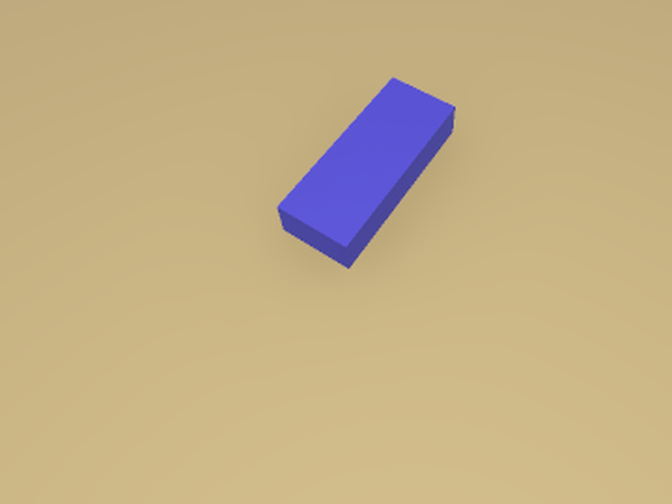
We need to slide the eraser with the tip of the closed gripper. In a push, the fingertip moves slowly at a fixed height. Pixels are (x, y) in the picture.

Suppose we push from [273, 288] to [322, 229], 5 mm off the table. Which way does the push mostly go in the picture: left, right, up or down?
up

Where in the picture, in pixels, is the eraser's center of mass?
[372, 166]

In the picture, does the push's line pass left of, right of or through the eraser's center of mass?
Through it

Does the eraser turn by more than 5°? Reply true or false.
false
